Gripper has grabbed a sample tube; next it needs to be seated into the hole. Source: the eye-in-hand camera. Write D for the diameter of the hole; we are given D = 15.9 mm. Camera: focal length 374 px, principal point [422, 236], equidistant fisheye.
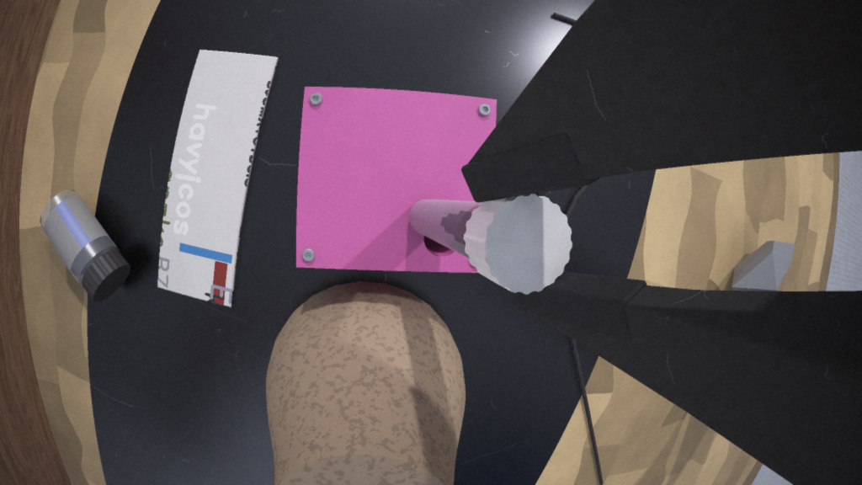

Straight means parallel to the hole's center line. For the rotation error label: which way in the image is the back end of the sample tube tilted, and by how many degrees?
Right, 4°
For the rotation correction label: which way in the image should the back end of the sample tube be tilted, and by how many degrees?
Left, 4°
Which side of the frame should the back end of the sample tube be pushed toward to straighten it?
Left
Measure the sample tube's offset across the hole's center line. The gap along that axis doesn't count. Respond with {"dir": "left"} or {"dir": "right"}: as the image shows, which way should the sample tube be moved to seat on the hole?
{"dir": "right"}
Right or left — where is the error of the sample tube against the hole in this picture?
Left
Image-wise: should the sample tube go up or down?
Down
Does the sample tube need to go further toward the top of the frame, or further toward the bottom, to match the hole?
Further toward the bottom
